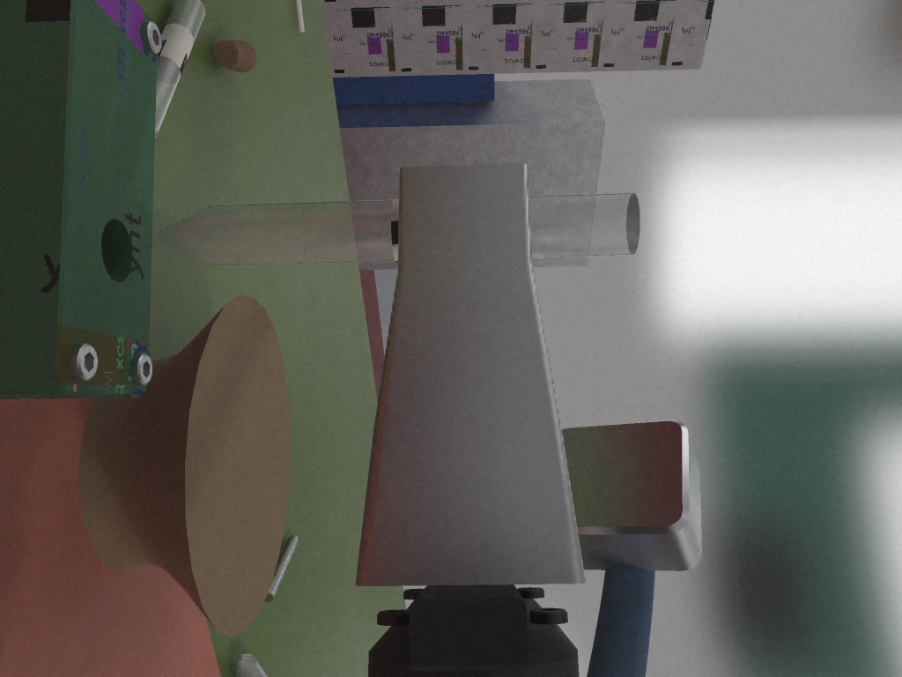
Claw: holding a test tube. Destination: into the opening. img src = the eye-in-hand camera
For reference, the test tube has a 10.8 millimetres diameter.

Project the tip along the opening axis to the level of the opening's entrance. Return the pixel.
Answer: [103, 238]

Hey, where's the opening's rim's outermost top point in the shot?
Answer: [114, 218]

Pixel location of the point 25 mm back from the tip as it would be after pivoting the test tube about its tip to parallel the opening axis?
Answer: [300, 235]

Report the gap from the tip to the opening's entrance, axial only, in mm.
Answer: 10.6 mm

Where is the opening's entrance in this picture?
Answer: [117, 250]

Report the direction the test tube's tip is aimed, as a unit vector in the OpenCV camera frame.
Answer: [-1.00, 0.02, 0.03]

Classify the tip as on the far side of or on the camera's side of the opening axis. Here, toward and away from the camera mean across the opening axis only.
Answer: Camera's side

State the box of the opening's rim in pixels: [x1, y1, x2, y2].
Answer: [101, 219, 132, 282]

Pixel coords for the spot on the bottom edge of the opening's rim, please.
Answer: [120, 282]

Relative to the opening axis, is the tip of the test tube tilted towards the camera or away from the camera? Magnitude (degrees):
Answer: 0 degrees

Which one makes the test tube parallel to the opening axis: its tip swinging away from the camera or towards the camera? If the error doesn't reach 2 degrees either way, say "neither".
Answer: neither

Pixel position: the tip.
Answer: [161, 237]

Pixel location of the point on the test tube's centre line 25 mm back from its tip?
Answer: [299, 233]
